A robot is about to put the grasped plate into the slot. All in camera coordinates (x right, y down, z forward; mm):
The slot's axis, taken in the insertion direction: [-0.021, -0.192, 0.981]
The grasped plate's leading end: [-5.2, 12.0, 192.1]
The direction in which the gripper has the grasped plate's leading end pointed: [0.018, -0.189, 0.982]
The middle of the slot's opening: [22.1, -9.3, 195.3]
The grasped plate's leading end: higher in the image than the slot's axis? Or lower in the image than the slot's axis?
lower

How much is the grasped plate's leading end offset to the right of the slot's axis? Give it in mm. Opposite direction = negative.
-27.4

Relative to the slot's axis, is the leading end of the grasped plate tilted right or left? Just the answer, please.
right
